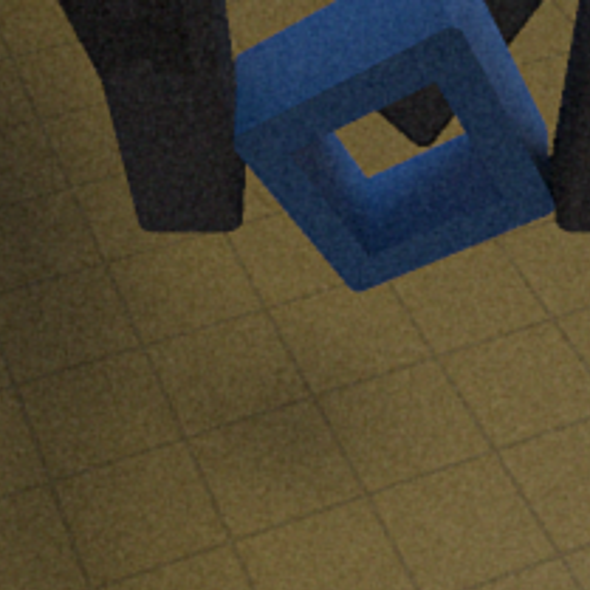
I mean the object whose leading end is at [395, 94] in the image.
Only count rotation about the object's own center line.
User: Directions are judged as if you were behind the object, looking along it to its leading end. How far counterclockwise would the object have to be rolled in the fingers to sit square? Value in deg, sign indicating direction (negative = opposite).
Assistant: -29
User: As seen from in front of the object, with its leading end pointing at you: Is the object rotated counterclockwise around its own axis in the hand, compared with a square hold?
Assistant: No
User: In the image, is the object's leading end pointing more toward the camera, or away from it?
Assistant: Away
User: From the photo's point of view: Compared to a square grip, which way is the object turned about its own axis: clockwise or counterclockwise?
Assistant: Counterclockwise
